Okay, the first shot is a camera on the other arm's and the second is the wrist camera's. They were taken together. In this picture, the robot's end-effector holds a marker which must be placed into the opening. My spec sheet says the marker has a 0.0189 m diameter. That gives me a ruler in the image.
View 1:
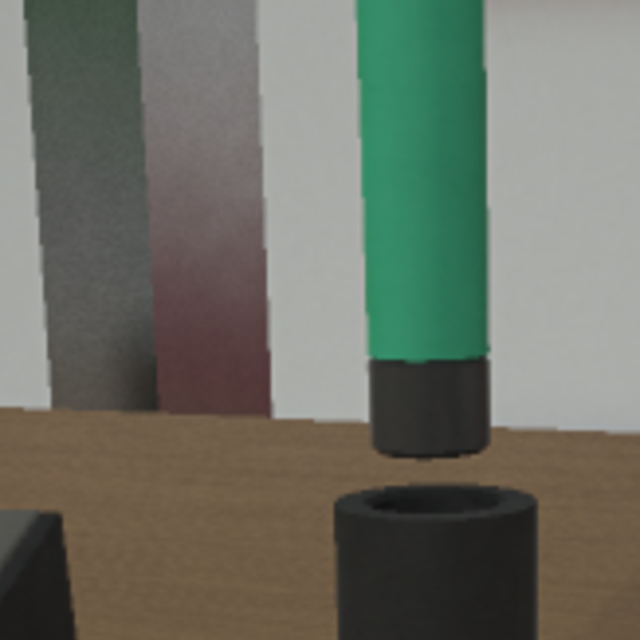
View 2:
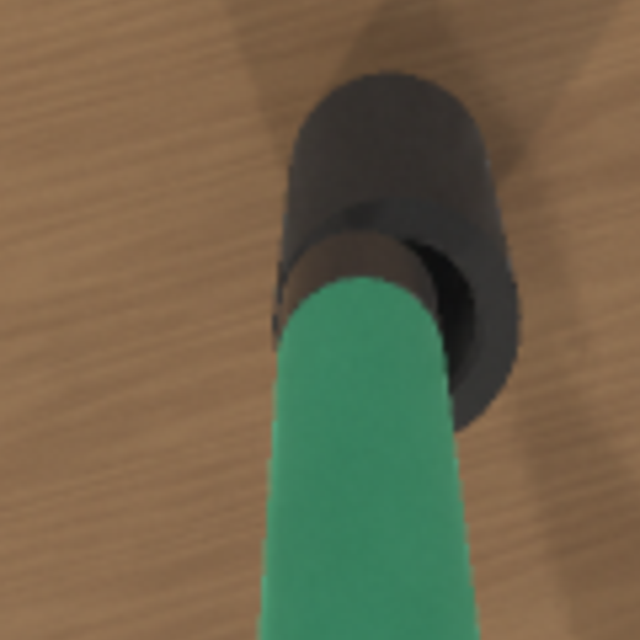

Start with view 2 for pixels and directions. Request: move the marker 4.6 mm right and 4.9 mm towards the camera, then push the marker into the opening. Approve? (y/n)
No. That move goes the wrong way. Move the marker 4.6 mm right and 4.9 mm away from the camera. Then slide it straight in.
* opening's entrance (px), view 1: (435, 500)
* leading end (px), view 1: (431, 449)
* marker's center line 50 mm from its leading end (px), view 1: (423, 115)
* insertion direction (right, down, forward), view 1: [0.01, 0.98, 0.20]
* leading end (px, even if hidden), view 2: (359, 305)
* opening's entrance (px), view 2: (397, 322)
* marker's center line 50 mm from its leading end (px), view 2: (365, 530)
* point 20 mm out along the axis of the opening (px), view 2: (400, 394)
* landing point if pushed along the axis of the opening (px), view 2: (359, 283)
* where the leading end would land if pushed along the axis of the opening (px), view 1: (431, 493)
